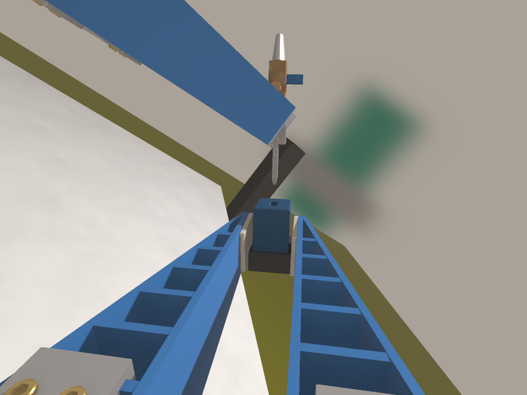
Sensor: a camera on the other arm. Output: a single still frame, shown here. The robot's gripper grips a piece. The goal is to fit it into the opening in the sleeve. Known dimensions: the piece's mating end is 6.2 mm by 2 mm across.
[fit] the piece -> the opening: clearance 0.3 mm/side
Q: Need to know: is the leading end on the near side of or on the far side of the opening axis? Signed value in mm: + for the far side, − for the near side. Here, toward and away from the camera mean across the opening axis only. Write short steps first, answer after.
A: Leading end at [274, 183], opening at [273, 203]
Gap along the axis ≈ 8.0 mm
Pushed straight in, it lands at [274, 201]
Its miss has a component of 1.6 px to the far side
Scale that way ≈ 0.57 px/mm
Offset = 1.6 / 0.57 = 2.8 mm
=> 2.8
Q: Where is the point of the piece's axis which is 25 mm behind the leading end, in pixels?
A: [276, 124]
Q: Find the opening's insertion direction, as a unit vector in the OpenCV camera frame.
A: [-0.03, 0.97, 0.23]
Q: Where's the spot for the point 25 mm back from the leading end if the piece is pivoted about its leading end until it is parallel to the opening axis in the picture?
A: [276, 124]
